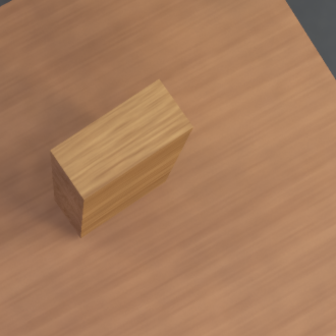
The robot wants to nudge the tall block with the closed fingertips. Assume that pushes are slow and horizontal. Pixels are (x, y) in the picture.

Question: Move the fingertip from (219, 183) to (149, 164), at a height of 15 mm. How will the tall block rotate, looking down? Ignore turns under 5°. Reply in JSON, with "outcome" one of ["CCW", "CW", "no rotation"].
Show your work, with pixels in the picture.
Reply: In the picture, it goes mostly left.
The center of mass is at (115, 168). Projected to the push's height, it's at (111, 185).
The push's line passes above the center of mass.
Pushing left, above the center of mass, turns it counterclockwise.
Answer: {"outcome": "CCW"}
